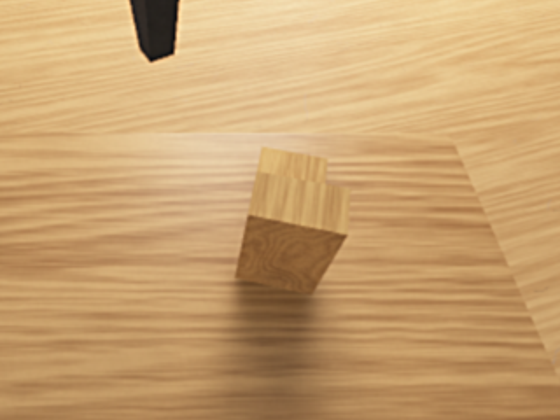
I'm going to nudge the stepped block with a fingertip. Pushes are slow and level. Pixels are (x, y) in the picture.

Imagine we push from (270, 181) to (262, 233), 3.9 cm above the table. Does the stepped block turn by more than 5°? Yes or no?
Yes
